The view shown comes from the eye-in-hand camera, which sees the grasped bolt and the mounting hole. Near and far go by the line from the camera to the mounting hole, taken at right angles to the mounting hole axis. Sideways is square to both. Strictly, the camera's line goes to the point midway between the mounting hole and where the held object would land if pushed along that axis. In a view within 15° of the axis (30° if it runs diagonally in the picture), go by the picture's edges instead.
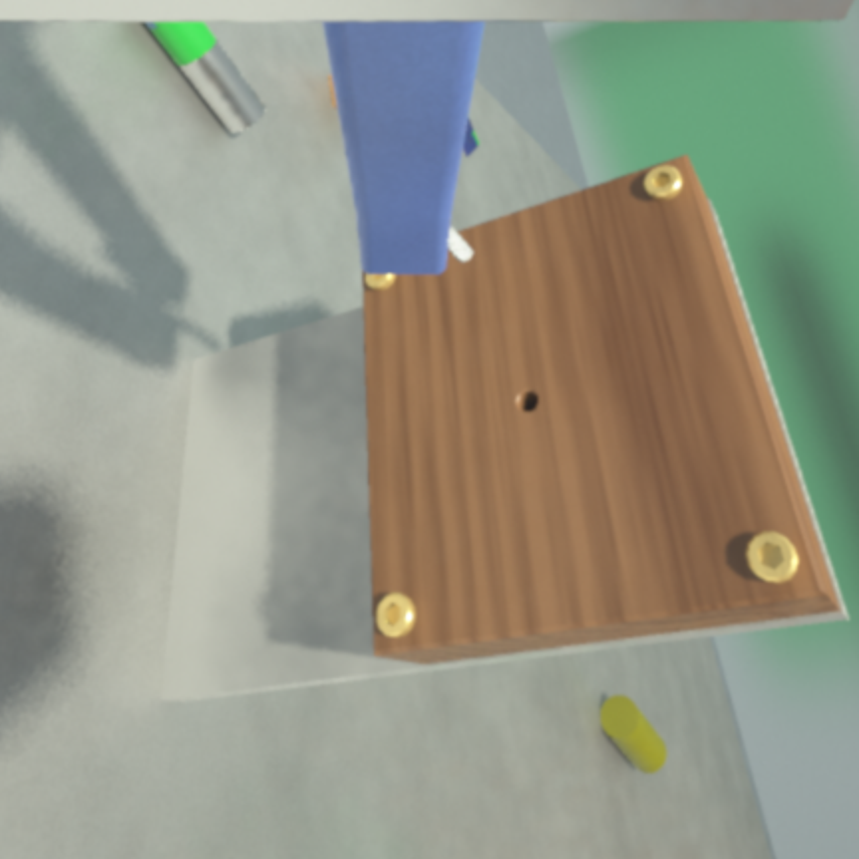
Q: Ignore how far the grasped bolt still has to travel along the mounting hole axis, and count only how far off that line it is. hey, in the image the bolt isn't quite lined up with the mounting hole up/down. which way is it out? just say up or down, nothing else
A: up
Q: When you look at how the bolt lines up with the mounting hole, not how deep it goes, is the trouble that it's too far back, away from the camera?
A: Yes
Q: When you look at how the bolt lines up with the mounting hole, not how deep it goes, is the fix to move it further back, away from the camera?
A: No
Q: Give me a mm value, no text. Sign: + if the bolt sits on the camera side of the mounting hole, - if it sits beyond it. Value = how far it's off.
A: -17
